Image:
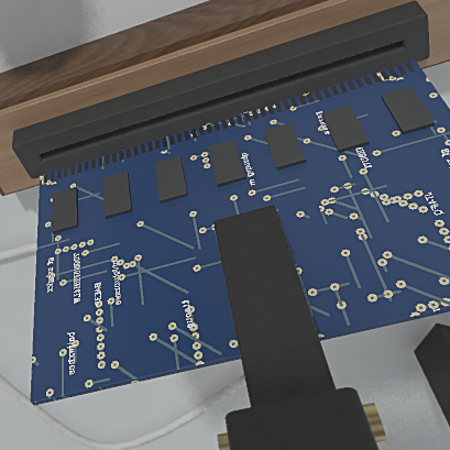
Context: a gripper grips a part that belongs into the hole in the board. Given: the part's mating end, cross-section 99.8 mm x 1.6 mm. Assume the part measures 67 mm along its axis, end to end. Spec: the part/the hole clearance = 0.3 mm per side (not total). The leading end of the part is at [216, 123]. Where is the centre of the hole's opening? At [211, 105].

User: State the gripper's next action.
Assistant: It's lined up and straight, so guide it straight in.
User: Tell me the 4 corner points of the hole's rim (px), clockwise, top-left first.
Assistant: [45, 153], [396, 43], [396, 50], [48, 159]
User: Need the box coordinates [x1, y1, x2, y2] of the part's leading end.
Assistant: [48, 63, 404, 176]
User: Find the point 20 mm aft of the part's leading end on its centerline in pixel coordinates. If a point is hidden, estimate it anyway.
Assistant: [230, 175]
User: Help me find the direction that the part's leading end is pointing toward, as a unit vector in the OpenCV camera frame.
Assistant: [-0.03, -0.67, 0.74]
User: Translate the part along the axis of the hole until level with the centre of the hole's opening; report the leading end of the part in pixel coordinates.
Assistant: [211, 105]
